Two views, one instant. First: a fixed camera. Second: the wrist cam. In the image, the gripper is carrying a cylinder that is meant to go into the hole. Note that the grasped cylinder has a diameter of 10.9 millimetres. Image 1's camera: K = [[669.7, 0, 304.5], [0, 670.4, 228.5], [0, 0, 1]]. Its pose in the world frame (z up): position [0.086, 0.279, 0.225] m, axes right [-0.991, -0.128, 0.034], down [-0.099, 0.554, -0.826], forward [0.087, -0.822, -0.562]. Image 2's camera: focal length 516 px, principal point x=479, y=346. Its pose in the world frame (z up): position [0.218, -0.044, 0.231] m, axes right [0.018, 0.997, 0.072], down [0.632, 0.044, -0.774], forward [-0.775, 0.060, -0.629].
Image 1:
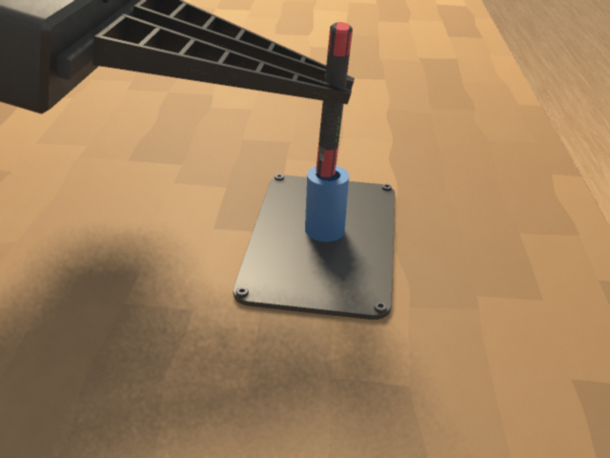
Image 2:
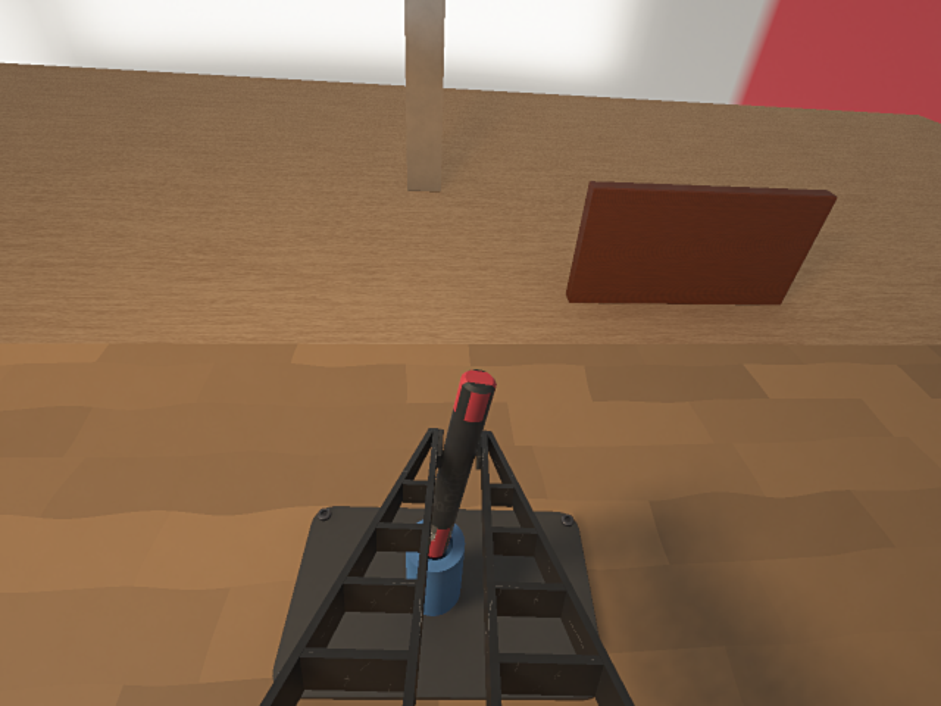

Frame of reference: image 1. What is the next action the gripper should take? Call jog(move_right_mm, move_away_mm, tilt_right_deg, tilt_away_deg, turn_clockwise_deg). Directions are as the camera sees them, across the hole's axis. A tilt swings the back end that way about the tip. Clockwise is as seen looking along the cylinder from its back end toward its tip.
jog(1.6, -0.8, -2, 8, 0)
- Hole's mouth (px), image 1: x=328, y=174
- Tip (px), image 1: x=325, y=172
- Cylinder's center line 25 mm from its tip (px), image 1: x=329, y=135
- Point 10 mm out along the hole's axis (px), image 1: x=329, y=158
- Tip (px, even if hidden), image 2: x=433, y=546
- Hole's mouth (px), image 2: x=435, y=543
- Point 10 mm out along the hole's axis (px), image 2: x=435, y=529
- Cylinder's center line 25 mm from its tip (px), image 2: x=444, y=507
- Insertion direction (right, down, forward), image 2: [-0.07, 0.77, 0.63]
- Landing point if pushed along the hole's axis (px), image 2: x=433, y=547
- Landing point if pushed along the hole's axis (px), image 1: x=325, y=173
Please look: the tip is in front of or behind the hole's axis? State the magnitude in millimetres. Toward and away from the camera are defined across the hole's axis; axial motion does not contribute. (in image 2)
In front, 2 mm
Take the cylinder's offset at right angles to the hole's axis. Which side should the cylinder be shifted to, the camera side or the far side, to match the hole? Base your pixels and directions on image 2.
The far side, 2 mm.
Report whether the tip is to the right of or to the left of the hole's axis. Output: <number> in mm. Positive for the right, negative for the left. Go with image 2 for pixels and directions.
-1
